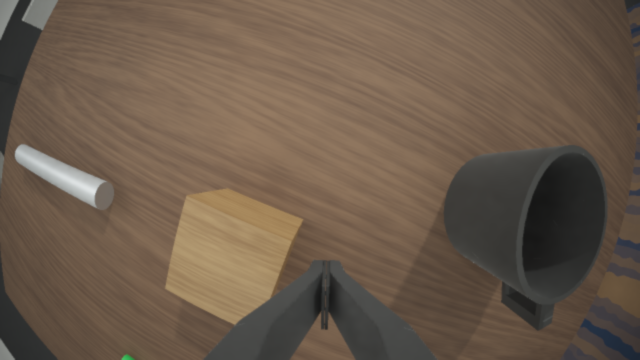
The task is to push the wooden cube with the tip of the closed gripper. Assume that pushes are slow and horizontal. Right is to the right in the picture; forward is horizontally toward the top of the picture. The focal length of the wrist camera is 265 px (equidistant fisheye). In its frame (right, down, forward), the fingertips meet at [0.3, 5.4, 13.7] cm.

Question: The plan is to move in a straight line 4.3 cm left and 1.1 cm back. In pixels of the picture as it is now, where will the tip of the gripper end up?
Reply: [249, 293]

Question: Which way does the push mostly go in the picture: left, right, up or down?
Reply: left

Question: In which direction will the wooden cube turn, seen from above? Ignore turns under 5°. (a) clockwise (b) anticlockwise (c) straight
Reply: a
